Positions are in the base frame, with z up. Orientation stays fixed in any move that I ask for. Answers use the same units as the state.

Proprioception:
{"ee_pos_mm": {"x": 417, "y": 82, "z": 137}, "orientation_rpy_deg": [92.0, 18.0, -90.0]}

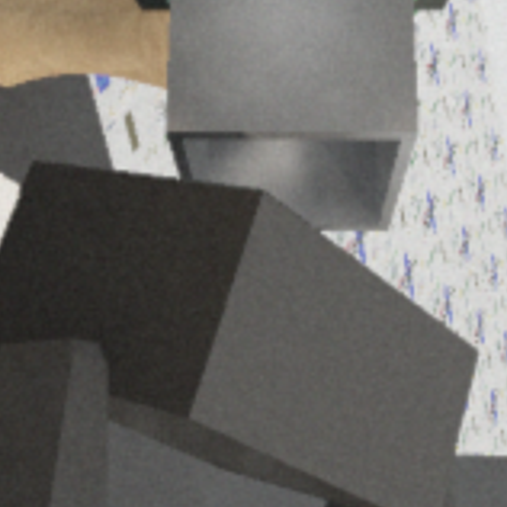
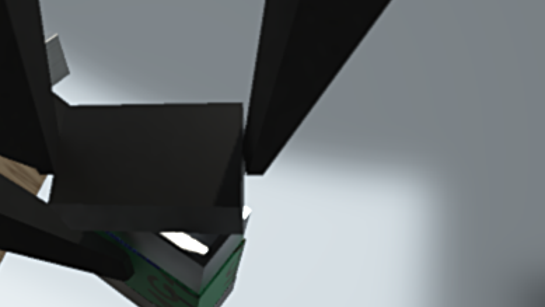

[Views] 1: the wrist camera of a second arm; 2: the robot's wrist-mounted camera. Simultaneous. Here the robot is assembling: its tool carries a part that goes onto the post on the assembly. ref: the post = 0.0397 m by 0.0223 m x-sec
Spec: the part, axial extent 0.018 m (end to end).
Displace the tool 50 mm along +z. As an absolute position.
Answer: {"x": 417, "y": 82, "z": 187}
